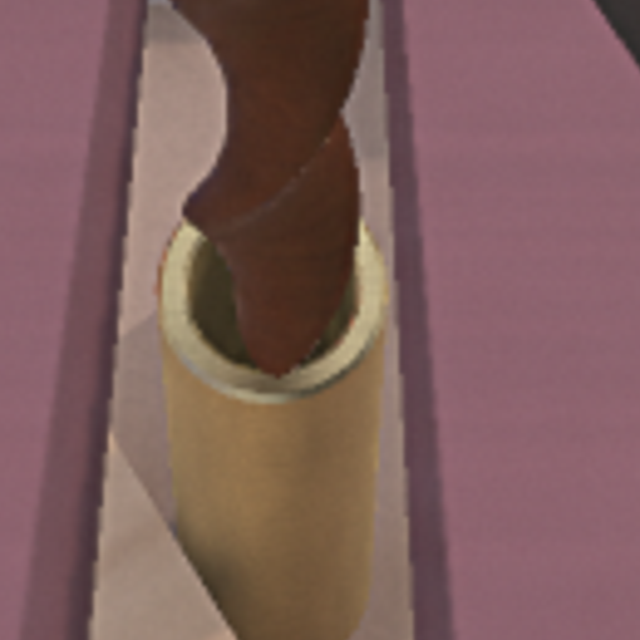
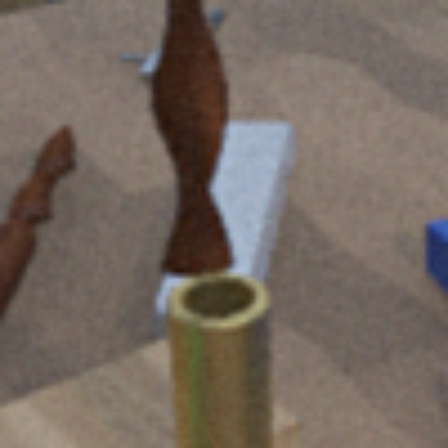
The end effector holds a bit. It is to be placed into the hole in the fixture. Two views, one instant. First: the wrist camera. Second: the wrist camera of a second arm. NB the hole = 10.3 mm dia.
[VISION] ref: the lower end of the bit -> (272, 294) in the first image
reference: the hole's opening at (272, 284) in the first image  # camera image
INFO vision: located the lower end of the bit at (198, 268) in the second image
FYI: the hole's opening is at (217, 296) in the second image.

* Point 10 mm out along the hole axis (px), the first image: (271, 215)
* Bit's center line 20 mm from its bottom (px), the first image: (270, 145)
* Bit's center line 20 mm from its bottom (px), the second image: (190, 131)
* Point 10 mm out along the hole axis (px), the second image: (214, 231)
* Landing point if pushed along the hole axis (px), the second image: (199, 297)
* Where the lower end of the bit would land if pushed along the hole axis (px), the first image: (273, 325)

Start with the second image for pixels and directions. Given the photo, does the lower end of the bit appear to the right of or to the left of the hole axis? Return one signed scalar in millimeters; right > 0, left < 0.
-2

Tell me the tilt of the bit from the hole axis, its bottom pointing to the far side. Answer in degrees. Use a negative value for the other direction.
0
